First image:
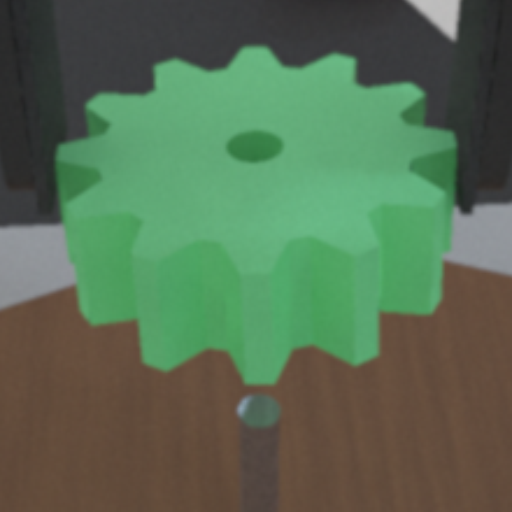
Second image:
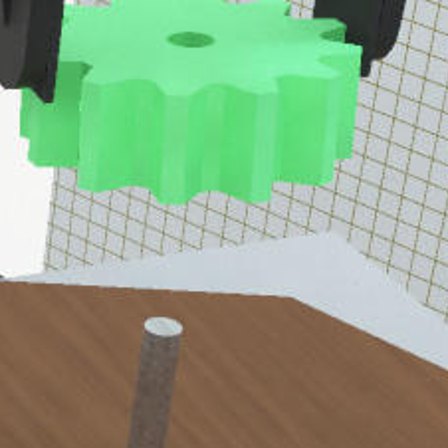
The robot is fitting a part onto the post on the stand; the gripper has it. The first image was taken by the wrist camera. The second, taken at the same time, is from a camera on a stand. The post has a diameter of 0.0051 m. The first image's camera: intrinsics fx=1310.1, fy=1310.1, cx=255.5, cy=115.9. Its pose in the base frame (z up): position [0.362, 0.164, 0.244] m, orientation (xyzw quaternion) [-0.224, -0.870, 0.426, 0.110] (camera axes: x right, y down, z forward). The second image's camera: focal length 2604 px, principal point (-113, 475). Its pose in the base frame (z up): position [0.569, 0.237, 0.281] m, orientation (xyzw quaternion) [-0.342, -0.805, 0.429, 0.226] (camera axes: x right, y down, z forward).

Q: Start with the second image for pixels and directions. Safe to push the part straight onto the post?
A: No. Swing the part's top 5° right and 4° closer to the camera, pivoting on its bottom. Move the part 1 mm right and 1 mm closer to the camera. Then guide it straight on.
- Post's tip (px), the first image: (259, 410)
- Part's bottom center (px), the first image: (259, 249)
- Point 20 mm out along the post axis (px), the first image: (259, 294)
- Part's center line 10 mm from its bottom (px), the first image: (256, 175)
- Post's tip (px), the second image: (163, 326)
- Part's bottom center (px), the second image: (184, 143)
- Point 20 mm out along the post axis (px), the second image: (183, 189)
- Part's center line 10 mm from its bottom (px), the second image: (189, 68)
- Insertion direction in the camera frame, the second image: [-0.07, 0.84, 0.53]
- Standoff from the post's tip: 26 mm
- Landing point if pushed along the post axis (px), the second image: (159, 322)
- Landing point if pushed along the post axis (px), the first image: (259, 402)

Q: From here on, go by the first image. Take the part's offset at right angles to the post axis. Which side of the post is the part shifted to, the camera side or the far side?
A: The far side, 1 mm.

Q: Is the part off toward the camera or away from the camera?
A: away from the camera
